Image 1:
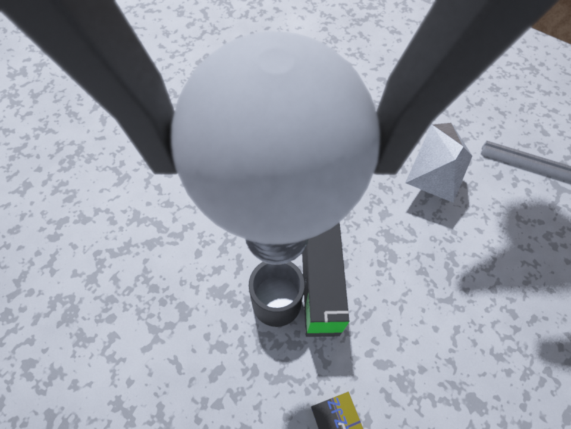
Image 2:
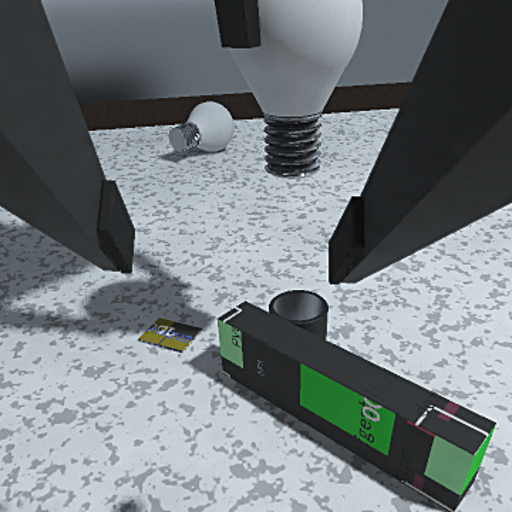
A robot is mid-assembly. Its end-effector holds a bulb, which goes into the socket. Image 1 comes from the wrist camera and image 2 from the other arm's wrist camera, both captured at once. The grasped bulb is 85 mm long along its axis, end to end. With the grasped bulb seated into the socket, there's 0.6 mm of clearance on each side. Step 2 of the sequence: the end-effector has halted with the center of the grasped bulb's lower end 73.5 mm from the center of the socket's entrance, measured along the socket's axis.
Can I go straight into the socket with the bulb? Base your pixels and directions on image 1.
Not yet. Shift the bulb 4.9 mm to the far side. Then slide it straight in.
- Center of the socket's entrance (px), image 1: (276, 284)
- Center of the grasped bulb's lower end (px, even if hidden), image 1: (276, 235)
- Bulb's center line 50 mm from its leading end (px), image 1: (276, 161)
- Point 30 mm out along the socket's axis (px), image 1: (276, 264)
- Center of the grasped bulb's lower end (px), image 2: (292, 169)
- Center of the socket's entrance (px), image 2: (298, 305)
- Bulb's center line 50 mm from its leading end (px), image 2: (292, 44)
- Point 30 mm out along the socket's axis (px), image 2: (299, 257)
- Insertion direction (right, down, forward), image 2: [0.02, 0.78, 0.62]
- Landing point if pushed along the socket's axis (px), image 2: (291, 302)
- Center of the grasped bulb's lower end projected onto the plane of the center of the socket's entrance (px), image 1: (276, 292)
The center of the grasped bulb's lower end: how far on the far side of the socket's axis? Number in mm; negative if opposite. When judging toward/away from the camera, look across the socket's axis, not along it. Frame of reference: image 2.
3.0
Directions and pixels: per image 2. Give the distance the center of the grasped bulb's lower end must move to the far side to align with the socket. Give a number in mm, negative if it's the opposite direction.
-3.0
